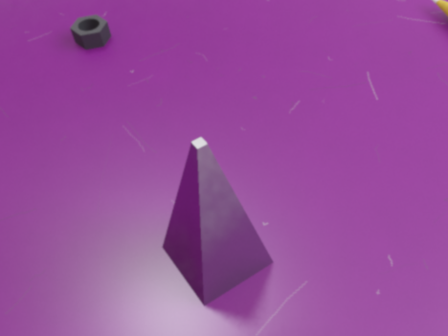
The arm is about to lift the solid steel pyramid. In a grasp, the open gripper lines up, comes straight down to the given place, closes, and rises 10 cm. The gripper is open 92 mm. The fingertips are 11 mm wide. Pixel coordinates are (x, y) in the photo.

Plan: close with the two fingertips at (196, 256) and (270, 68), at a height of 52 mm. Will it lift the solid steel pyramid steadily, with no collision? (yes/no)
no
